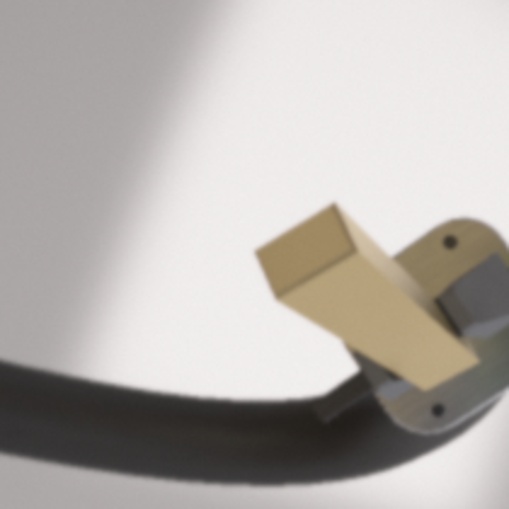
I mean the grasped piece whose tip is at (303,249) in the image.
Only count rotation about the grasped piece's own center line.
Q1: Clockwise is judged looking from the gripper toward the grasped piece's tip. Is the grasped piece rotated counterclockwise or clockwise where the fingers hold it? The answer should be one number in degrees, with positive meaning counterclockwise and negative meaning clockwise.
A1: +5.3
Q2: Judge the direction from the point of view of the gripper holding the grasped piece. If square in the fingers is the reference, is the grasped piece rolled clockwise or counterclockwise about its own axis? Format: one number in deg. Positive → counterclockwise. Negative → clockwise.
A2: +5.3
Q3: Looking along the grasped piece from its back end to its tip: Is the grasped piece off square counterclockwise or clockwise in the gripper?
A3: Counterclockwise
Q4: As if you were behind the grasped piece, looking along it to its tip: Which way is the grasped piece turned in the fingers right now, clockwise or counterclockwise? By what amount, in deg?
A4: Counterclockwise, 5.3 degrees
